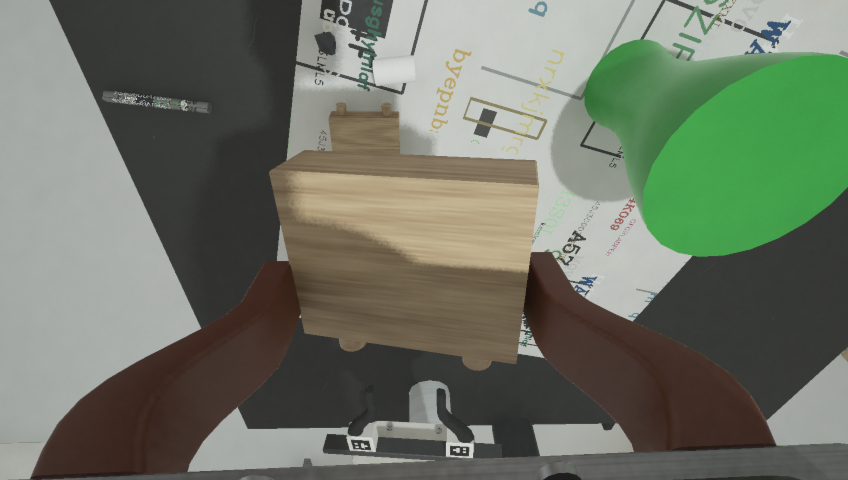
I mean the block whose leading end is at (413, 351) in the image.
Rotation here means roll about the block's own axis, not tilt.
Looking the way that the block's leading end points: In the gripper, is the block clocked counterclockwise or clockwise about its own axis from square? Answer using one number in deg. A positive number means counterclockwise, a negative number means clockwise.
-14.3
